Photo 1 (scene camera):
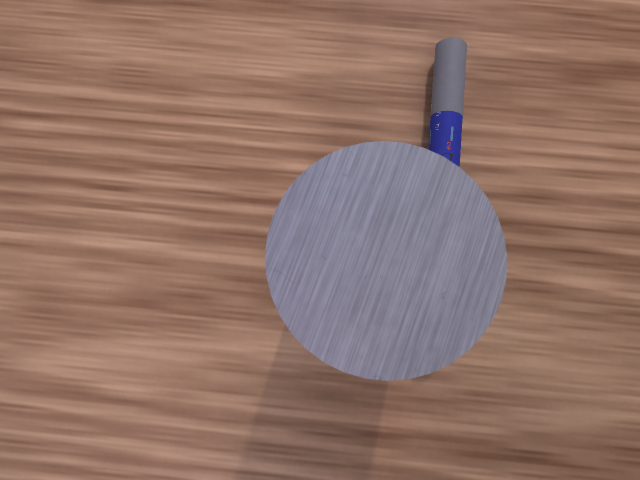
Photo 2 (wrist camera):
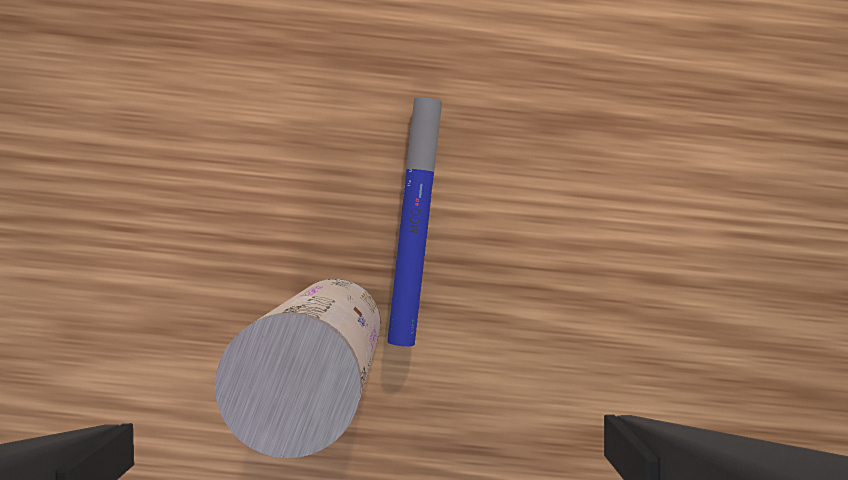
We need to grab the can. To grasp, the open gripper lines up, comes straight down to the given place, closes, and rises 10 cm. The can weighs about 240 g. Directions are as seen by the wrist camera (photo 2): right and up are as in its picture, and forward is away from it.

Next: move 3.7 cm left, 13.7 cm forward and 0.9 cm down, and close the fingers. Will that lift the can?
Yes.

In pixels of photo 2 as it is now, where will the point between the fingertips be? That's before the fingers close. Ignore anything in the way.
[314, 356]

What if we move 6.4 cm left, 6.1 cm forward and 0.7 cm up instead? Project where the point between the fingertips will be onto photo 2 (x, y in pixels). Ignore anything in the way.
[184, 353]

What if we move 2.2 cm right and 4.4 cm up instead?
[472, 237]

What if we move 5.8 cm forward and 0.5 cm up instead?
[387, 361]

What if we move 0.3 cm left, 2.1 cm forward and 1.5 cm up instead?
[364, 352]
